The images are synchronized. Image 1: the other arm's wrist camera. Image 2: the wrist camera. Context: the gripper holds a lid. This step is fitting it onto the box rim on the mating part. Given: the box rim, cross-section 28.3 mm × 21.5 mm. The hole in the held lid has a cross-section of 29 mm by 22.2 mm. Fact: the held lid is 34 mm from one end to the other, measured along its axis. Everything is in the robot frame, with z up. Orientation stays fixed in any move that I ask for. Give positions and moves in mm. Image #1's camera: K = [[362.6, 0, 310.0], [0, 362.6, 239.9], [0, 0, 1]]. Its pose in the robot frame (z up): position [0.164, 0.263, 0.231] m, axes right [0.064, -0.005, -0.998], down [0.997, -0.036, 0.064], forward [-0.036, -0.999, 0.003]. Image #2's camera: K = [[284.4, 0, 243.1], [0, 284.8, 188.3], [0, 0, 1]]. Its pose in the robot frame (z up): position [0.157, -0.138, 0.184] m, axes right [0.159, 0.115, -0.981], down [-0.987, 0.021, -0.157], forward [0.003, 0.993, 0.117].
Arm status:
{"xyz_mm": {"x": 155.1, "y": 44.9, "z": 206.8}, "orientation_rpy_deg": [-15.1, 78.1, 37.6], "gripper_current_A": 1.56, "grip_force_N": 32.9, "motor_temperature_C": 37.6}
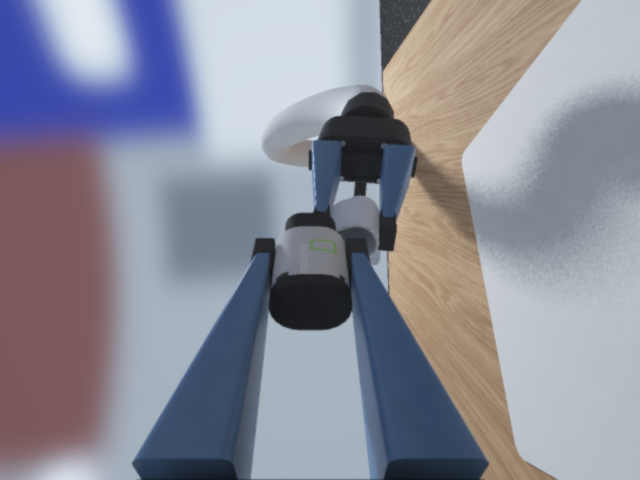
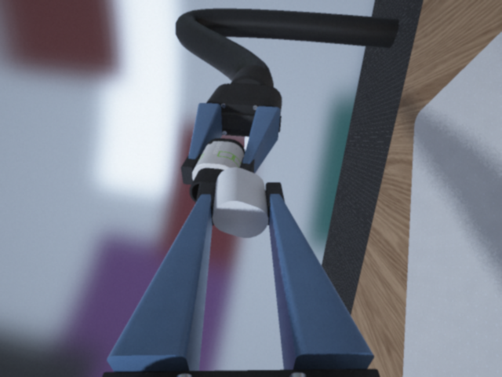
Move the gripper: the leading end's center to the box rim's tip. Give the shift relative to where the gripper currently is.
{"x": -10.1, "y": 10.2, "z": 22.9}
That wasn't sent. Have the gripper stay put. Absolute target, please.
{"x": 155.1, "y": 44.9, "z": 206.8}
